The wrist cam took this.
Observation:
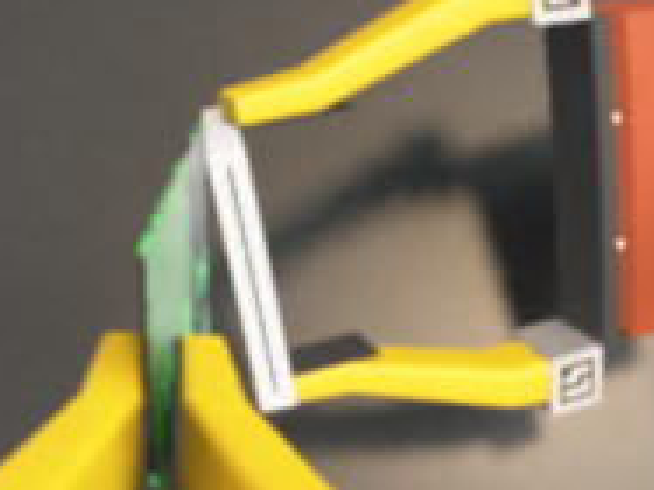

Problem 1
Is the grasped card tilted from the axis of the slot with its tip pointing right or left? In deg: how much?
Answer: Right, 6°
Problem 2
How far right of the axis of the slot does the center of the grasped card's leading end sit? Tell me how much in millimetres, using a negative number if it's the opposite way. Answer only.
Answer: -9.0
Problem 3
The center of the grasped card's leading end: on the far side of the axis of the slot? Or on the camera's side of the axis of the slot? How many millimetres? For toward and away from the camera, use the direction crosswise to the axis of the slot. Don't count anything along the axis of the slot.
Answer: Camera's side, 12.0 mm
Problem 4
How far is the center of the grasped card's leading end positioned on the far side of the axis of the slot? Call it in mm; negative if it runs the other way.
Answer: -12.0
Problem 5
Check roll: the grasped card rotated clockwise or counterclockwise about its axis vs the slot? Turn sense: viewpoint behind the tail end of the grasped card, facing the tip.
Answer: Clockwise
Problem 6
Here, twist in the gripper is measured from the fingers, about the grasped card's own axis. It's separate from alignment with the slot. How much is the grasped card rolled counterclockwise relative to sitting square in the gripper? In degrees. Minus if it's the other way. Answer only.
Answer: 4
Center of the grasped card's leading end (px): [205, 243]
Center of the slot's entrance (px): [254, 285]
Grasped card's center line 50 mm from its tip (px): [180, 339]
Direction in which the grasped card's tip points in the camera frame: [0.12, -0.35, 0.93]
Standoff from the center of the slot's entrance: 3.0 mm
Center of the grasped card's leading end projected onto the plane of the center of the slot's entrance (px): [204, 239]
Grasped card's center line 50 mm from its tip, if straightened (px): [212, 338]
